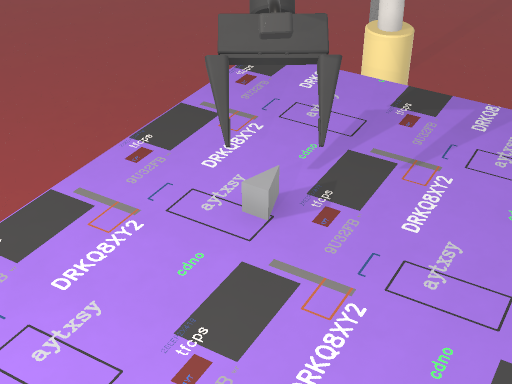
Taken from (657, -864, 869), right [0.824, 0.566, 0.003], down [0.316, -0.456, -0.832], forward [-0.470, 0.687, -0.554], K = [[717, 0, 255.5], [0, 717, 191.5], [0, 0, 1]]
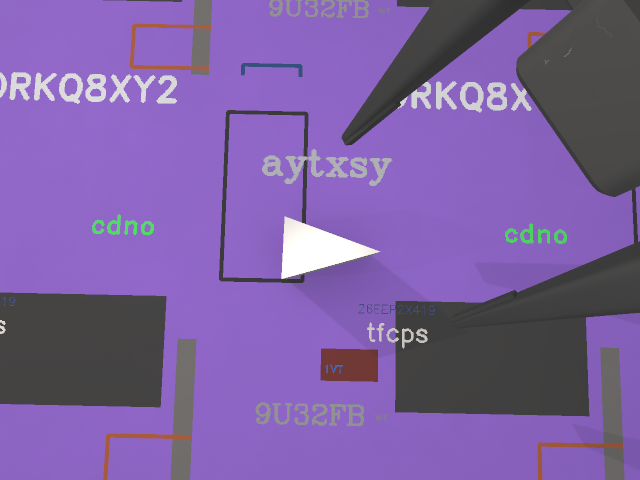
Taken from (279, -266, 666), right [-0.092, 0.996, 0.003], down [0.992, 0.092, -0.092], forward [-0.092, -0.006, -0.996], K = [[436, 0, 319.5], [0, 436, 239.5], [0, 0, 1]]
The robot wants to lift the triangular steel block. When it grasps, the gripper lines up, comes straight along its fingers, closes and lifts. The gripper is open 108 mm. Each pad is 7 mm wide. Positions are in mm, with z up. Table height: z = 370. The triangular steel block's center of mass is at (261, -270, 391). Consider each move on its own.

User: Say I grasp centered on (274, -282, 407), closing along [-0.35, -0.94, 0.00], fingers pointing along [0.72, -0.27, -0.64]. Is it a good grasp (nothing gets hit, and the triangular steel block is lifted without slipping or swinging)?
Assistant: No.

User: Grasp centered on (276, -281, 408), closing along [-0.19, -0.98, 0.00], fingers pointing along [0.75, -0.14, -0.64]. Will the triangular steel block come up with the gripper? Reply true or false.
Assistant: false

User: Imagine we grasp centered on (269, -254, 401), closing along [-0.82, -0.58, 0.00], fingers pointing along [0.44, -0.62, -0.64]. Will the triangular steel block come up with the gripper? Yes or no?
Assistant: Yes
